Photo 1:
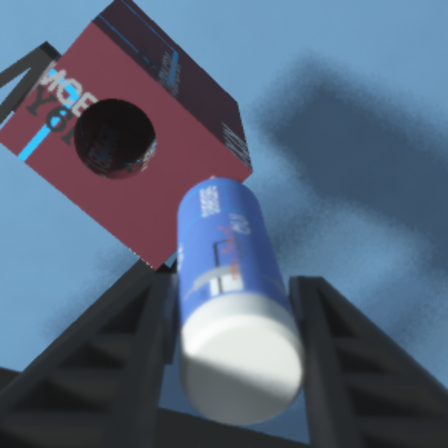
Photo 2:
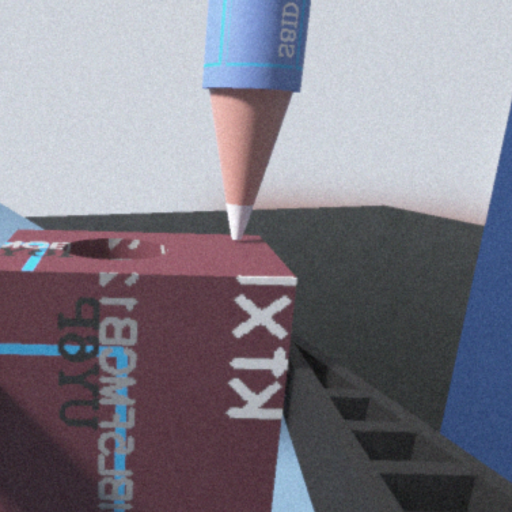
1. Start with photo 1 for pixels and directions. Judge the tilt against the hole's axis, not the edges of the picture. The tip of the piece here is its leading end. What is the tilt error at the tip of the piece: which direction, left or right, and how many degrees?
Left, 2°
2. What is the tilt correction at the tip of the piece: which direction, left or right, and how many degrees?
Right, 2°
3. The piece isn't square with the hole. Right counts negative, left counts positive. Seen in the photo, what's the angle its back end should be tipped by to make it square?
2°
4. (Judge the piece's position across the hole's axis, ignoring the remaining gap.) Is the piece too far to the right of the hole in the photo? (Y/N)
Y
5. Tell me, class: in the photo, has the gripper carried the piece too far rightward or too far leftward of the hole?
It has carried it too far rightward.
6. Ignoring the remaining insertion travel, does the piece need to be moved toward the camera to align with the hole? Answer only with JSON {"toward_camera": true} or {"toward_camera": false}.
{"toward_camera": true}
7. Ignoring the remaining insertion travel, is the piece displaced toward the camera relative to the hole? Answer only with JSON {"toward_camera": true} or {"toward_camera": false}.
{"toward_camera": false}
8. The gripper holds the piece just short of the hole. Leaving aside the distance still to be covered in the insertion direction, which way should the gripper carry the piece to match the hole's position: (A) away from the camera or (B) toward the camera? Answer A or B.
B
